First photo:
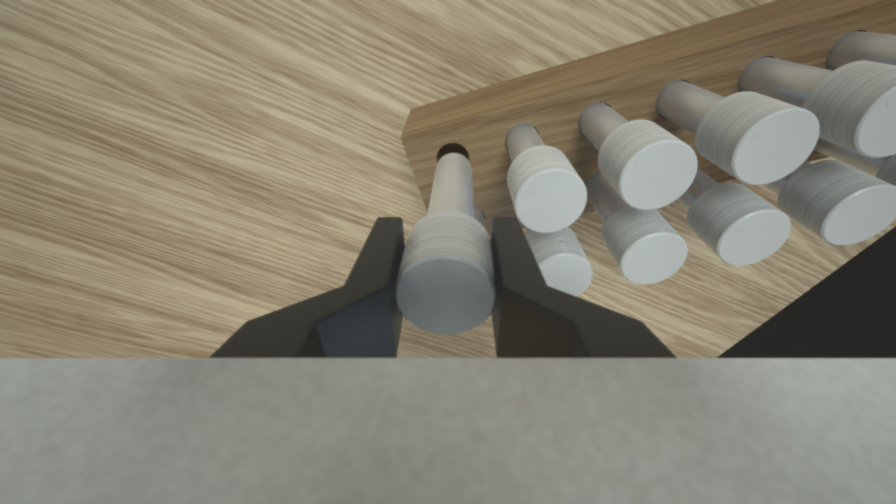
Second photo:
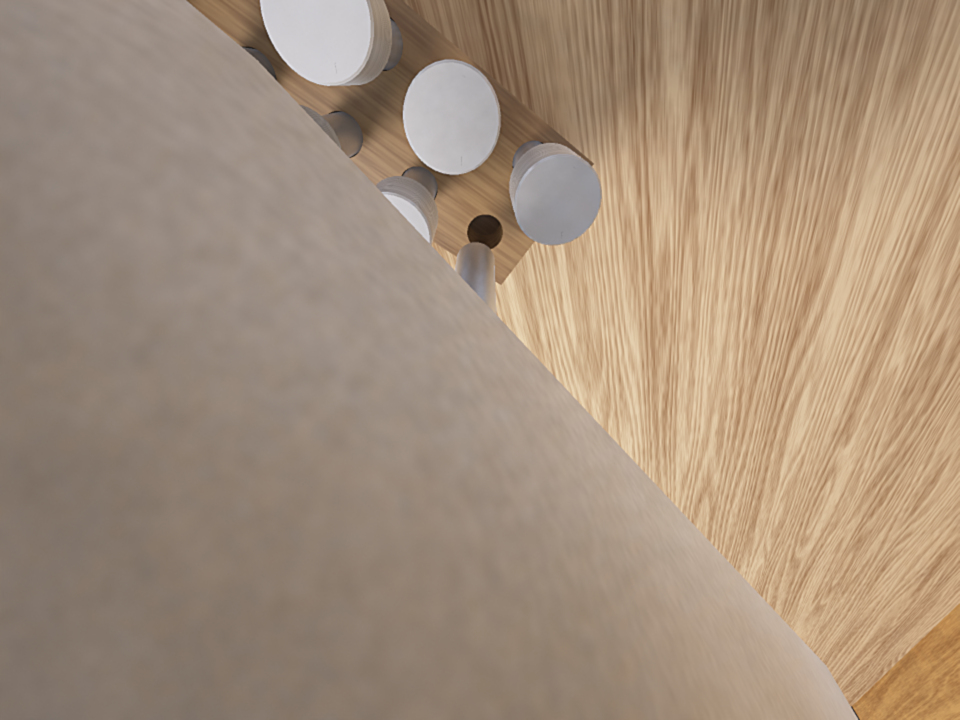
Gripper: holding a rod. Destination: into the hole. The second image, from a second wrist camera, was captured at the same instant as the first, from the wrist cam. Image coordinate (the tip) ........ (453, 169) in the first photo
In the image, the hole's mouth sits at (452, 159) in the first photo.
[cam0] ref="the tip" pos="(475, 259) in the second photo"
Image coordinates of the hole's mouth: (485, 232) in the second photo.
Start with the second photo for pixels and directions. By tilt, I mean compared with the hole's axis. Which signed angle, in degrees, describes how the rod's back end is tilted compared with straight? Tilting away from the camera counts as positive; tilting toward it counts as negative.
+2.5°

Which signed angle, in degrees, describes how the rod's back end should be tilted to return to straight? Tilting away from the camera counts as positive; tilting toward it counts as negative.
-2.5°

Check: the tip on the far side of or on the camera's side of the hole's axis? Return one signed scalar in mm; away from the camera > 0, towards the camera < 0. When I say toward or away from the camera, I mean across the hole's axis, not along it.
+2.5

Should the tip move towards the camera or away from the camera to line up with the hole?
Towards
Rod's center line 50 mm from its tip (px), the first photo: (449, 239)
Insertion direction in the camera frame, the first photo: [0.00, -0.59, 0.81]
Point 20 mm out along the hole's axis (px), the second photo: (485, 251)
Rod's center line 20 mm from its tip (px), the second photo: (474, 286)
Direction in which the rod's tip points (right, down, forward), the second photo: [0.01, -0.62, 0.78]
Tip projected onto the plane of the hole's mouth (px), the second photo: (476, 239)
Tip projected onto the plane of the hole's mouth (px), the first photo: (453, 149)

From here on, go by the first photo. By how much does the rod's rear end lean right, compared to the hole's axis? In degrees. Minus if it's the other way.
-1.4
